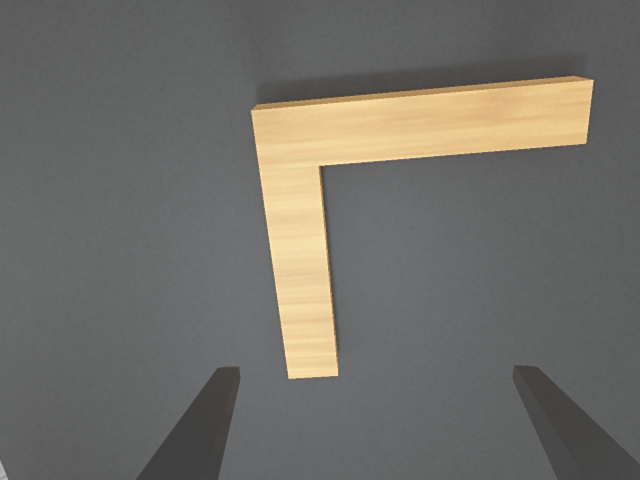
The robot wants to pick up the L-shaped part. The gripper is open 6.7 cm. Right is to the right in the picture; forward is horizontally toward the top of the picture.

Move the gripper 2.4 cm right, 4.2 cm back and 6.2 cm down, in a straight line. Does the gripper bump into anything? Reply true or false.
false
